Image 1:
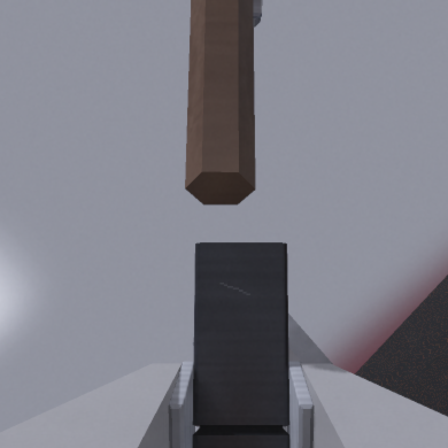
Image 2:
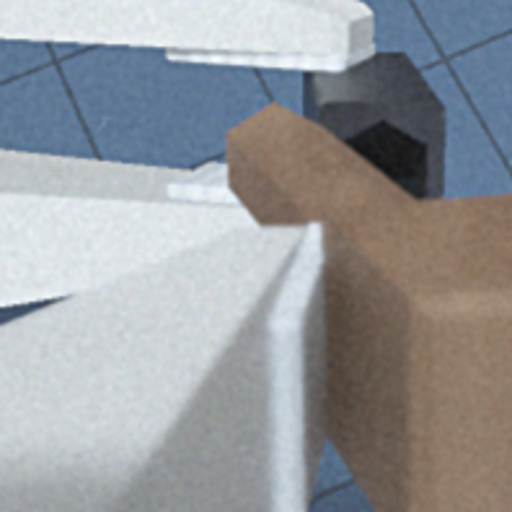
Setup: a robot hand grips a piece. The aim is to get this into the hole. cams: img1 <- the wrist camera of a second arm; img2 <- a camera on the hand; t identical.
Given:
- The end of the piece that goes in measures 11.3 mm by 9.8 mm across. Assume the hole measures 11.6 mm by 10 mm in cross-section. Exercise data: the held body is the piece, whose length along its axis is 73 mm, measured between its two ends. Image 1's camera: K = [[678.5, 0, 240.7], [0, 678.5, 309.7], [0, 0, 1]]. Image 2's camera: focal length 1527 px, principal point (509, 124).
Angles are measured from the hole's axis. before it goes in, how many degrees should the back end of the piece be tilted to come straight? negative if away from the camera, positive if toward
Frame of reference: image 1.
+11°

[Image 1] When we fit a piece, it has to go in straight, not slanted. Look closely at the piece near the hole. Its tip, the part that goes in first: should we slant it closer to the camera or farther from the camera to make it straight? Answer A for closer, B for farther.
B

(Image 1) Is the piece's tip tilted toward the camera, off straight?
Yes.

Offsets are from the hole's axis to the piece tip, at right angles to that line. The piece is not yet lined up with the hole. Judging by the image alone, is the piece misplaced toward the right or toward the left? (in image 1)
Toward the left

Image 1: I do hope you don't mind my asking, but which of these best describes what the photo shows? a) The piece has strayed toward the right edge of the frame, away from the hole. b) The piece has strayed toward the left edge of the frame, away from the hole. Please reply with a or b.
b

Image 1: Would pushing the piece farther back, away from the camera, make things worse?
No

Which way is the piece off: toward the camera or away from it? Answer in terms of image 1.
Toward the camera, 11.5 mm.

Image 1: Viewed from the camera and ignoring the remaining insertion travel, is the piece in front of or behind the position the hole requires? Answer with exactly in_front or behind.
in_front
